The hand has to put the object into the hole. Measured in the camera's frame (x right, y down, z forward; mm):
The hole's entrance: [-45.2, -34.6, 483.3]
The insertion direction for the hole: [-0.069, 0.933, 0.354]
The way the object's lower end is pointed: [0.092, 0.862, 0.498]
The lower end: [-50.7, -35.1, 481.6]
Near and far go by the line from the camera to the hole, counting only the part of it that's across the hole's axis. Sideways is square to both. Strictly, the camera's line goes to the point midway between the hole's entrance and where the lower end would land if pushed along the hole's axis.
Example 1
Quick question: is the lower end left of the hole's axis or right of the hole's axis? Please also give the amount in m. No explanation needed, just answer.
left, 0.006 m

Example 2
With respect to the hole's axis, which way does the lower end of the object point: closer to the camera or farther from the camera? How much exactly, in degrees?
farther, 8.5 degrees

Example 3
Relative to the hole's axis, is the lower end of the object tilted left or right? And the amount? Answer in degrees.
right, 9.9 degrees

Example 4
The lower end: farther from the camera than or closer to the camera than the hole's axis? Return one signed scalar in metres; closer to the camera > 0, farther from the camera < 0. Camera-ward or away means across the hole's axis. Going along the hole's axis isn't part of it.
0.001
